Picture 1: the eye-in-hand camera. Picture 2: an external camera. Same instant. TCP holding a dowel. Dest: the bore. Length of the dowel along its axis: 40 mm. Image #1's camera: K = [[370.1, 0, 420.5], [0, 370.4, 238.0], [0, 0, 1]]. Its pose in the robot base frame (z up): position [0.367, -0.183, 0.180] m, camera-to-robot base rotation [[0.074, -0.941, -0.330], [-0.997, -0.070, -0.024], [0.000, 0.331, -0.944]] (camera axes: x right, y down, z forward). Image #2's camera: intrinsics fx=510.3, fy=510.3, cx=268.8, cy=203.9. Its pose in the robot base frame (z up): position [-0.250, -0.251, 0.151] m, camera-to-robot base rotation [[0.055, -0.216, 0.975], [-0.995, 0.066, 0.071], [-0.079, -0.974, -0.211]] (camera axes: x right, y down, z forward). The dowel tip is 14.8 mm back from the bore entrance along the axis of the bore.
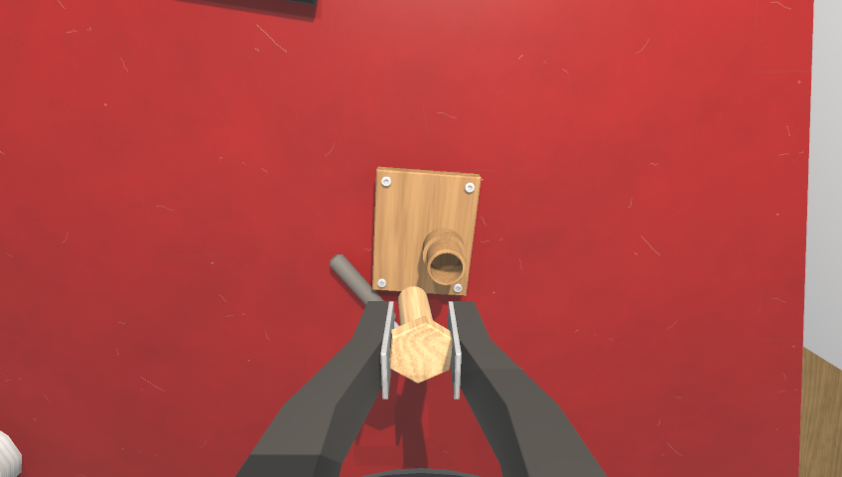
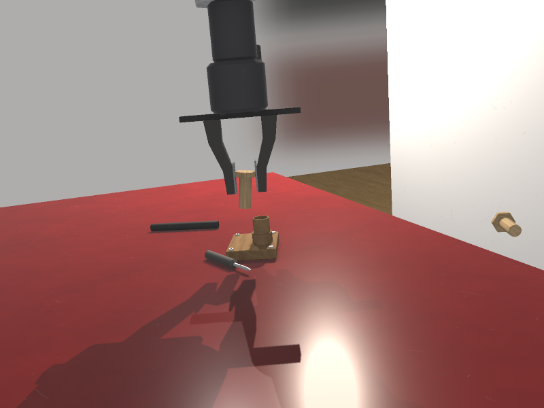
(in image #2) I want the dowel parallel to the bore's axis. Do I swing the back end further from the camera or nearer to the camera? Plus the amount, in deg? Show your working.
If it were straight, the dowel would be seen about 78° from end-on
It's seen about 78° from end-on
Its back end leans 78 - 78 = 0°
=> 0°
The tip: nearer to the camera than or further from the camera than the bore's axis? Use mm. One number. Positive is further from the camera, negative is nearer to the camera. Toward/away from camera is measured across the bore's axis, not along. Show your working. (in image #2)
Image #2: tip at [245, 207], bore at [260, 217]
Image #1: tip at [412, 299], bore at [446, 268]
Let g be the gap along the axis, d the offset away from image #2's camera, and s the offset to the right in image #2
s ≈ -16.0 mm
In image #2 it looks 12.4 mm out along the axis: 0.97 g + 0.24 d = 12.4
In image #1 it looks 11.5 mm out along the axis: 0.41 g - 0.9 d + 0.12 s = 11.5
Solving: g = 14.8 mm, d = -8.2 mm
=> -8.2
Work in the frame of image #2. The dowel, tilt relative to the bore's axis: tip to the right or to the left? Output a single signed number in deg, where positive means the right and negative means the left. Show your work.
Tip at [245, 207]
30 mm back along its center line: [245, 180]
If it were straight, that would be at [242, 180]
The difference has a component of 2.8 px to the right
At about 0.93 px/mm, that's 2.8 / 0.93 = 3.0 mm
Its back end leans asin(3.0 / 30) = 6° that way, so its tip points to the left
=> -6
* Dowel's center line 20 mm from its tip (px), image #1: [416, 324]
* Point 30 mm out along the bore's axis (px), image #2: [258, 191]
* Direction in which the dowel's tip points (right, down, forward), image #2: [-0.02, 0.98, 0.21]
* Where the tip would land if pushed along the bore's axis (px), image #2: [246, 220]
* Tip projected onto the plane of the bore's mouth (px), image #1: [413, 284]
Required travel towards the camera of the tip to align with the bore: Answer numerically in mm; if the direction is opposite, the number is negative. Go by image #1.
+7.8
